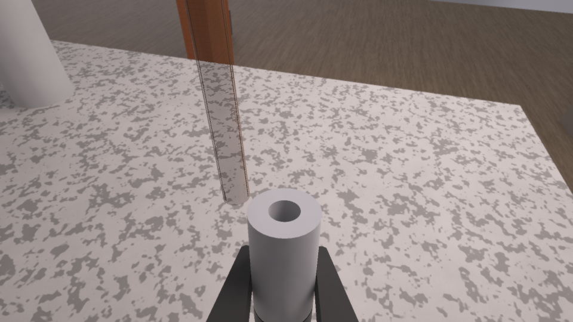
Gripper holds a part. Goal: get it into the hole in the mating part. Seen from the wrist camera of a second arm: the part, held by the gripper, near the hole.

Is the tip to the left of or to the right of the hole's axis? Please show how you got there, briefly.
Tip at (236, 196), hole at (284, 210)
Gap along the axis ≈ 3.2 mm
Pushed straight in, it lands at (237, 208)
Its miss has a component of 46.5 px left
Scale that way ≈ 4.64 px/mm
Offset = 46.5 / 4.64 = 10.0 mm
=> Left
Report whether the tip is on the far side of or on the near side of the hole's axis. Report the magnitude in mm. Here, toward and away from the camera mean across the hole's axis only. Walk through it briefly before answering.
Tip at (236, 196), hole at (284, 210)
Gap along the axis ≈ 3.2 mm
Pushed straight in, it lands at (237, 208)
Its miss has a component of 5.1 px to the far side
Scale that way ≈ 3.05 px/mm
Offset = 5.1 / 3.05 = 1.7 mm
=> Far side, 1.7 mm
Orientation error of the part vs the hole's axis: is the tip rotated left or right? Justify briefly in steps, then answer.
Tip at (236, 196)
30 mm back along its center line: (212, 49)
If it were straight, that would be at (223, 48)
The difference has a component of 10.4 px left
At about 6.42 px/mm, that's 10.4 / 6.42 = 1.6 mm
Its rear end leans asin(1.6 / 30) = 3° that way, so its tip points right
=> Right
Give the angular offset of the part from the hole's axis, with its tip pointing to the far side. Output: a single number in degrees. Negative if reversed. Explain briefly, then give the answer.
Tip at (236, 196)
30 mm back along its center line: (212, 49)
If it were straight, that would be at (223, 48)
The difference has a component of 1.1 px to the near side
At about 1.45 px/mm, that's 1.1 / 1.45 = 0.8 mm
Its rear end leans asin(0.8 / 30) = 2° that way, so its tip points to the far side
=> 2
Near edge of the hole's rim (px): (286, 222)
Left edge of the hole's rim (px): (268, 211)
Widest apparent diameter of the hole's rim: 33 px
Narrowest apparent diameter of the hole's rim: 22 px
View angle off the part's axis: 51 degrees
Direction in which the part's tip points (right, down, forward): [0.04, 0.83, 0.55]
